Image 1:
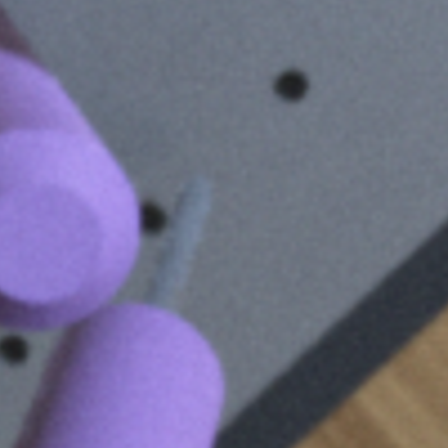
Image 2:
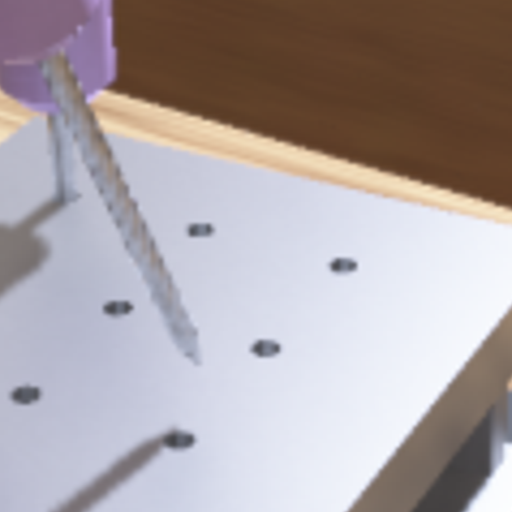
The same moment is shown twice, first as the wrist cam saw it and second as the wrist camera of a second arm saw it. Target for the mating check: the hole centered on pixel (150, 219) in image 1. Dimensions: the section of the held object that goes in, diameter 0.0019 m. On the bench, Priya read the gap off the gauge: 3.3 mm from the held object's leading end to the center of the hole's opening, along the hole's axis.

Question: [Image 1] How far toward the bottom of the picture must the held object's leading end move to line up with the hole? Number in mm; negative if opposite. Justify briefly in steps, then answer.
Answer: Tip at (201, 176), hole at (150, 219)
Gap along the axis ≈ 3.3 mm
Pushed straight in, it lands at (190, 163)
Its miss has a component of 57.3 px toward the top of the picture
Scale that way ≈ 14.39 px/mm
Offset = 57.3 / 14.39 = 4.0 mm
=> 4.0
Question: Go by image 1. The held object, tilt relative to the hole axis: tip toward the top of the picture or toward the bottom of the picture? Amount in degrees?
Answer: 6° up
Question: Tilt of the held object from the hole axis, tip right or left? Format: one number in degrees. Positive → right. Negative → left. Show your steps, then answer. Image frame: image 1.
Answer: Tip at (201, 176)
30 mm back along its center line: (140, 363)
If it were straight, that would be at (319, 320)
The difference has a component of 168.9 px left
At about 18.0 px/mm, that's 168.9 / 18.0 = 9.4 mm
Its tail end leans asin(9.4 / 30) = 18° that way, so its tip points right
=> 18
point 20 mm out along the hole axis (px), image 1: (217, 313)
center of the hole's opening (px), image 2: (179, 440)
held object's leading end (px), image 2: (198, 364)
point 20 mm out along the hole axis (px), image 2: (164, 192)
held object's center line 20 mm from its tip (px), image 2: (99, 159)
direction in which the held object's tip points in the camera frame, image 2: [0.32, 0.69, 0.65]
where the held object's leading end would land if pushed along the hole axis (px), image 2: (200, 403)
